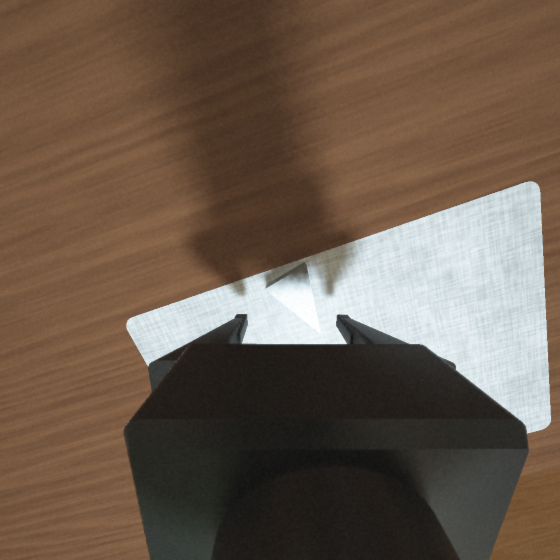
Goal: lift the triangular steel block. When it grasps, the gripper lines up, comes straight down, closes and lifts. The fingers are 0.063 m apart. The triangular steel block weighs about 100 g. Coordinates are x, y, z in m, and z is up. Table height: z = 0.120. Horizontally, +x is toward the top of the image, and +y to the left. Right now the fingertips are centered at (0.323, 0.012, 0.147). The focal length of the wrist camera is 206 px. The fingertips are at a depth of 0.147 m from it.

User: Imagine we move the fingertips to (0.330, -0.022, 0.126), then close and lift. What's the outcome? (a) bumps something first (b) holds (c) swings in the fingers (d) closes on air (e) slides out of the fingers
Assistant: a
